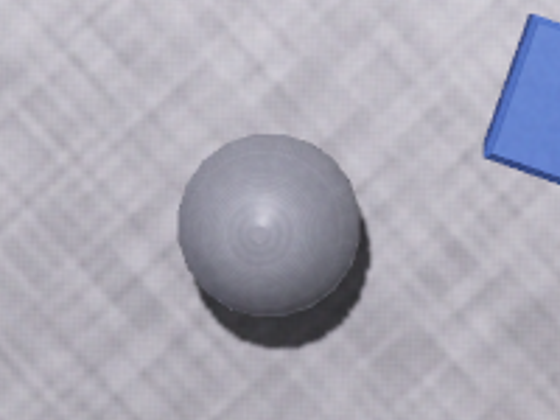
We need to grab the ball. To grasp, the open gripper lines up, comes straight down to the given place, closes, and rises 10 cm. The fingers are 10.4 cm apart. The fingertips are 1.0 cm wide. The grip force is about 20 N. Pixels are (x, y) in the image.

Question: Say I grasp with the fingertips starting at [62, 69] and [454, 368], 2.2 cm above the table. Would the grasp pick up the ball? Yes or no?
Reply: Yes
